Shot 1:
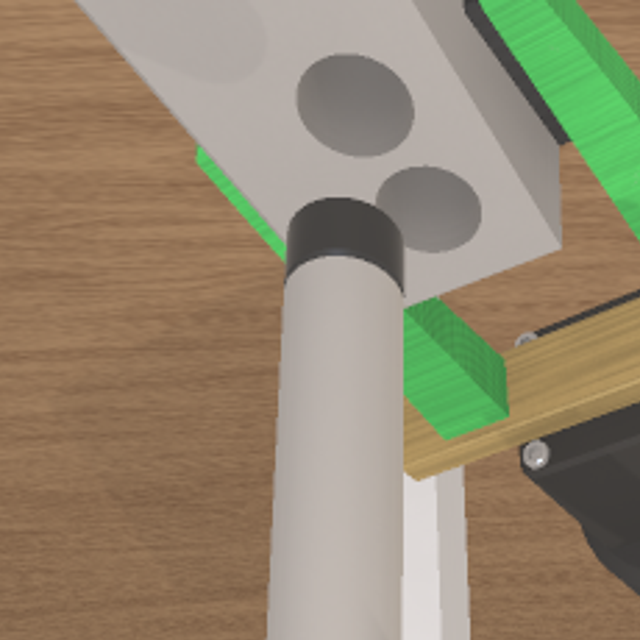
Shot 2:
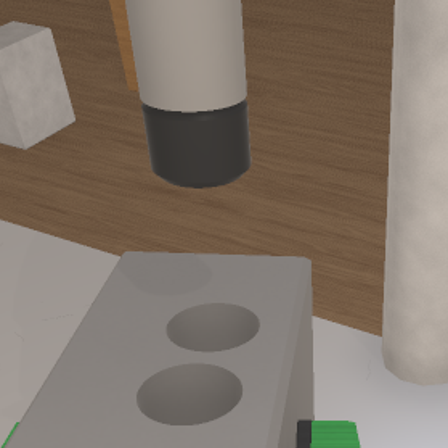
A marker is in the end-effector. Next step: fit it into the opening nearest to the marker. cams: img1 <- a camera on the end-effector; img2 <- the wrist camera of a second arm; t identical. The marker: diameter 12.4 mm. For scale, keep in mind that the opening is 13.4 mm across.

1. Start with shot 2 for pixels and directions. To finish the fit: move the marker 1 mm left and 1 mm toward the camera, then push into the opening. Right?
Yes. It's already straight, so go ahead.
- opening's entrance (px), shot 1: [355, 107]
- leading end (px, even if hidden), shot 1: [346, 236]
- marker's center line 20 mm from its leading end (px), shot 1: [342, 386]
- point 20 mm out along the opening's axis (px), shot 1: [349, 238]
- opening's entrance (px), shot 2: [213, 326]
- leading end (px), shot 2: [202, 171]
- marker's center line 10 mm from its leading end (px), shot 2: [192, 84]
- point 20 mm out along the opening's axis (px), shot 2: [196, 186]
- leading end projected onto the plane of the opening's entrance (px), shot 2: [219, 321]
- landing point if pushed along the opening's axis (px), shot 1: [353, 95]
